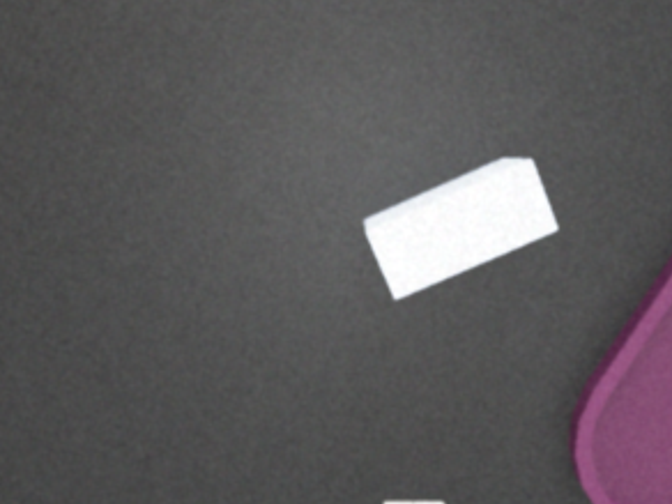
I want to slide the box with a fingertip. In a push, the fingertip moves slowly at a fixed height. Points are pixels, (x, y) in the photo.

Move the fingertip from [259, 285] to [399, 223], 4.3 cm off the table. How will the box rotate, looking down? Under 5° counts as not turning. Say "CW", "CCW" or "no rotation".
CW

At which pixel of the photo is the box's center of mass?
[452, 224]

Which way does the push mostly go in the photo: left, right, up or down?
right
